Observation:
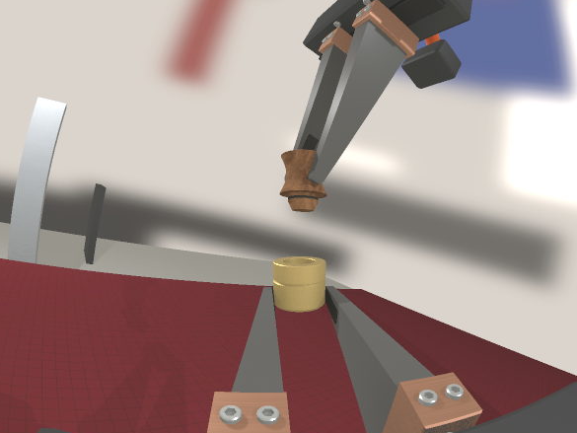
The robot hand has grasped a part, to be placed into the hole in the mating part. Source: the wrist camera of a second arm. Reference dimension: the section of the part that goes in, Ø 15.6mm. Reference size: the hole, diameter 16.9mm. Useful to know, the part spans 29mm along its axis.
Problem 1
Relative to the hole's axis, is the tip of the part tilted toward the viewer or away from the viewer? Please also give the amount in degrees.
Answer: Toward, 9°
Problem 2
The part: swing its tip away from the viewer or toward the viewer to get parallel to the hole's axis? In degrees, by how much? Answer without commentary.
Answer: Away, 9°
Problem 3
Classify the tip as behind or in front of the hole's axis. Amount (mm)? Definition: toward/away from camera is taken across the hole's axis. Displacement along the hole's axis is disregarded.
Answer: Unclear from this view: probably between 7 mm in front and 5 mm behind. A closer look or another angle would help.
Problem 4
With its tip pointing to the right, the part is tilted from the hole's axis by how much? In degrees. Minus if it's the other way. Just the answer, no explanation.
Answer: -3
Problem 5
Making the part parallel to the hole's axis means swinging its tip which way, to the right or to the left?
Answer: Right
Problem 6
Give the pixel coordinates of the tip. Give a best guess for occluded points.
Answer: (302, 210)
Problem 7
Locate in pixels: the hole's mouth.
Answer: (299, 260)
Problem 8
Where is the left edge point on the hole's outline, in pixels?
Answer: (283, 260)
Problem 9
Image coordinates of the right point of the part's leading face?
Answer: (313, 210)
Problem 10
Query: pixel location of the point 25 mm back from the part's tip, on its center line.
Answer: (304, 163)
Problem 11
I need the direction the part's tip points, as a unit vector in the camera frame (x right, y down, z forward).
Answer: [-0.05, 1.00, -0.05]
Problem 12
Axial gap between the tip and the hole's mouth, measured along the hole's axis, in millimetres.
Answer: 27 mm
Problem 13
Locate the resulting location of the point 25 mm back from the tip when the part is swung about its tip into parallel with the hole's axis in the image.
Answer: (301, 161)
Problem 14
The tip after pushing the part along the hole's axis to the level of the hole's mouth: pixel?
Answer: (302, 261)
